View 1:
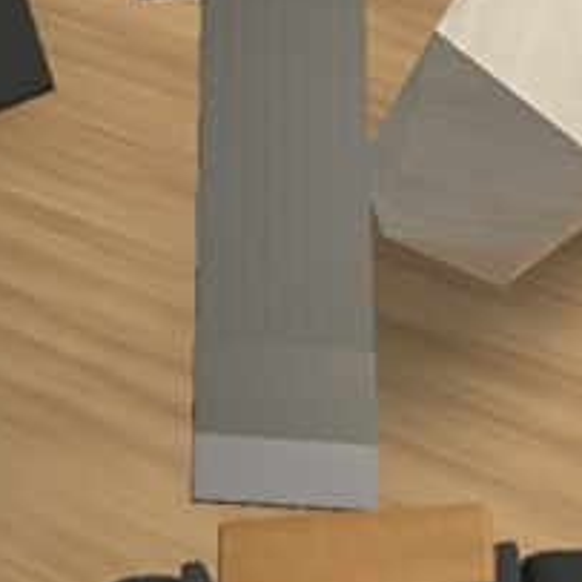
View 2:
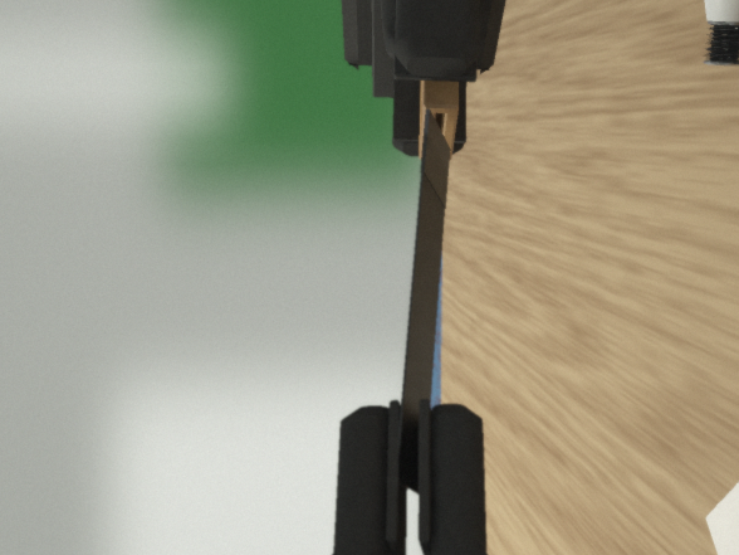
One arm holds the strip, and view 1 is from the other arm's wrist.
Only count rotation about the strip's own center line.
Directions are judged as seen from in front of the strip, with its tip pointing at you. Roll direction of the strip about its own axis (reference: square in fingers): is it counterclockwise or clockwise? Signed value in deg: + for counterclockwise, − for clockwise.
-12
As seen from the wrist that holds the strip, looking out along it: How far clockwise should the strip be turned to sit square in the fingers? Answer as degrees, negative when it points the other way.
12
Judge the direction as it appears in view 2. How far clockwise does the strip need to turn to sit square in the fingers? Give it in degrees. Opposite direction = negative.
12
